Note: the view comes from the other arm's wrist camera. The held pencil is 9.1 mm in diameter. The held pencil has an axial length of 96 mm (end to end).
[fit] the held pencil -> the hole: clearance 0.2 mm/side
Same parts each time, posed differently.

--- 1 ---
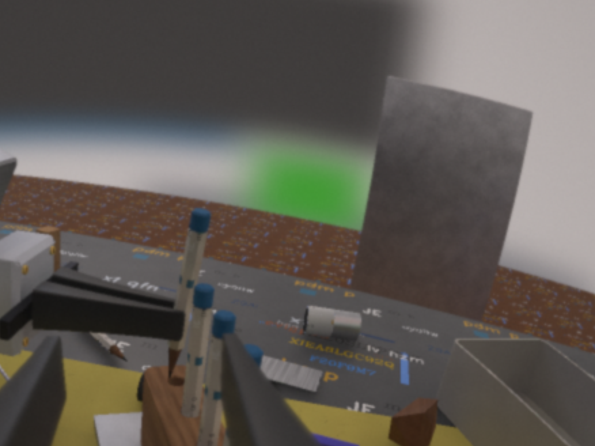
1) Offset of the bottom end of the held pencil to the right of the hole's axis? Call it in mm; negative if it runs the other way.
-4.0

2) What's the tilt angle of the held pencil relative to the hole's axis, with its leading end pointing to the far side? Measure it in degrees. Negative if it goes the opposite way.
5.8
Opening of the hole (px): x=176, y=380

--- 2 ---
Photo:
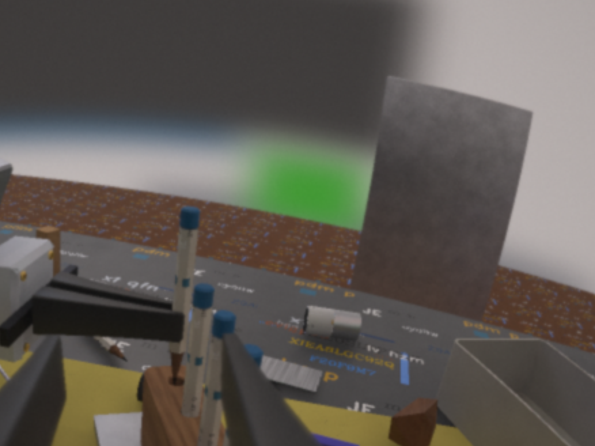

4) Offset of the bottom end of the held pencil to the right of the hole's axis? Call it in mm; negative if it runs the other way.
-1.1

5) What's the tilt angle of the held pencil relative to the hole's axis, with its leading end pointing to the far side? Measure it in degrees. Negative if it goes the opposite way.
-0.1
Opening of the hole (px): x=176, y=380

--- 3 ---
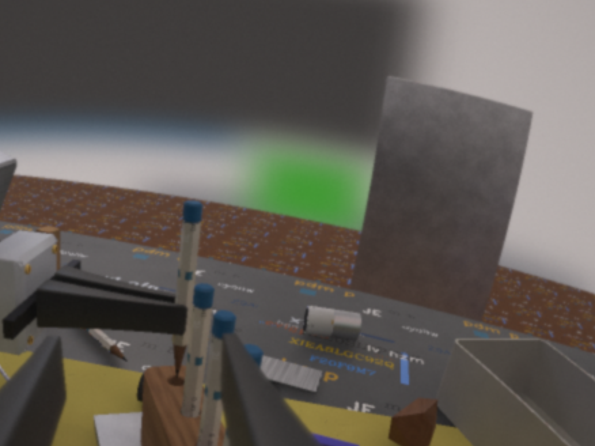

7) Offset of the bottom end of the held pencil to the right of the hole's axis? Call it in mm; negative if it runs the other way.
0.0

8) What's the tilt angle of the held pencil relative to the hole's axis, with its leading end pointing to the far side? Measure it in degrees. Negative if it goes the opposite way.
0.0
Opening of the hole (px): x=176, y=380

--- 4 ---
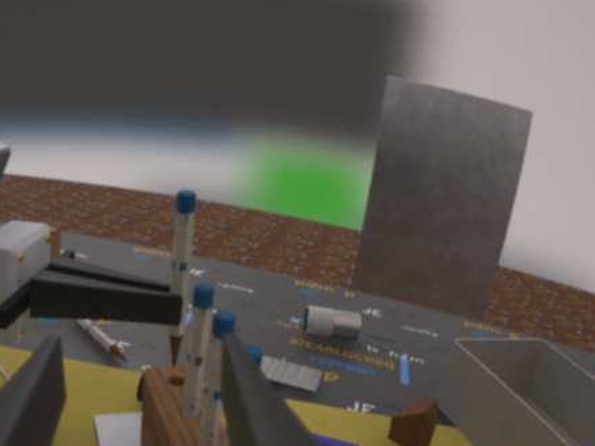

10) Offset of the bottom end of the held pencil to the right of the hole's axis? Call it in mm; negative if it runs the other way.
-2.1

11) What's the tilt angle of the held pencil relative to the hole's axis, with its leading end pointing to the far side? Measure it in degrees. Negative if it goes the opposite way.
4.3
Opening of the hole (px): x=176, y=380

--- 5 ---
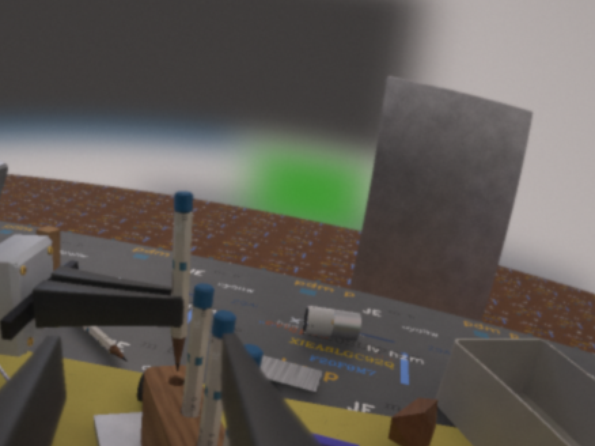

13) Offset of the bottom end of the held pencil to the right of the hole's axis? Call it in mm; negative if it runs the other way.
0.0

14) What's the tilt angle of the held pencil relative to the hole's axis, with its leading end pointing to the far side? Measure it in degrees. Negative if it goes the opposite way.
-2.0
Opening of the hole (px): x=176, y=380

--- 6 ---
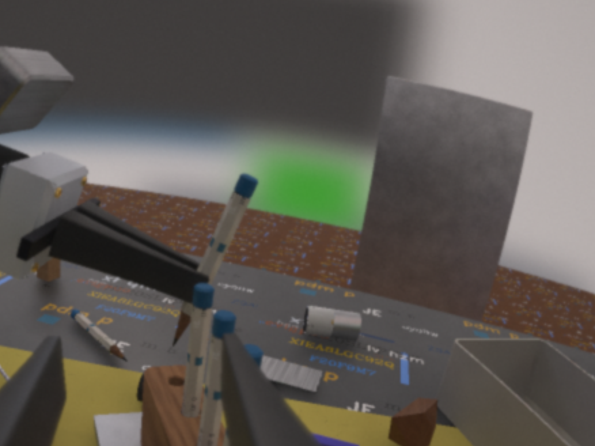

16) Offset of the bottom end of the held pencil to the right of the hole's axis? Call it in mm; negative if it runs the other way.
-3.5

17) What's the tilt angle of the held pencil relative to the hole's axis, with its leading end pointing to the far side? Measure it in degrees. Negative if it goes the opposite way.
1.6
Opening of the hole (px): x=176, y=380

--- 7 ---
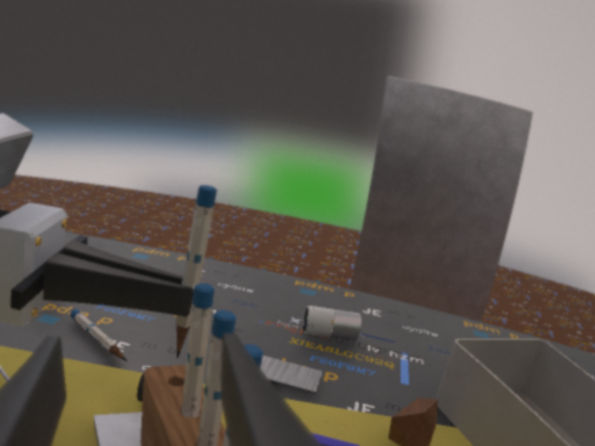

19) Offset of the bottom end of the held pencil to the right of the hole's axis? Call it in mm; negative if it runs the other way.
-0.7

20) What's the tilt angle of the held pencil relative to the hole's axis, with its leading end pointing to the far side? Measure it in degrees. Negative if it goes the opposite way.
1.4
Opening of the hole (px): x=176, y=380

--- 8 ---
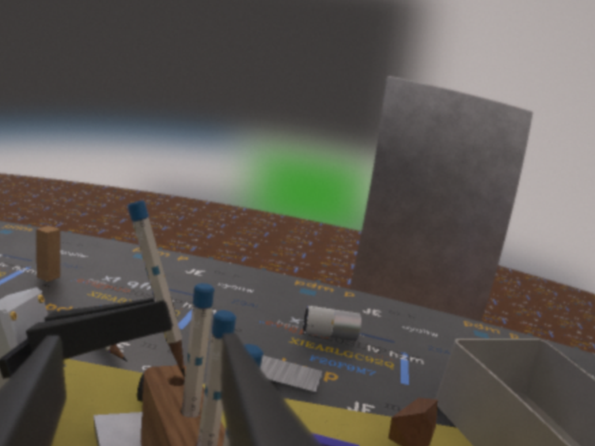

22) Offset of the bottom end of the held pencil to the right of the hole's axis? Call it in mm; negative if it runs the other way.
4.1

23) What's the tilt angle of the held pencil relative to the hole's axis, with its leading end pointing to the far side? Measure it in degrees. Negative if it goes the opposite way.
-10.2
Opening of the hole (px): x=176, y=380
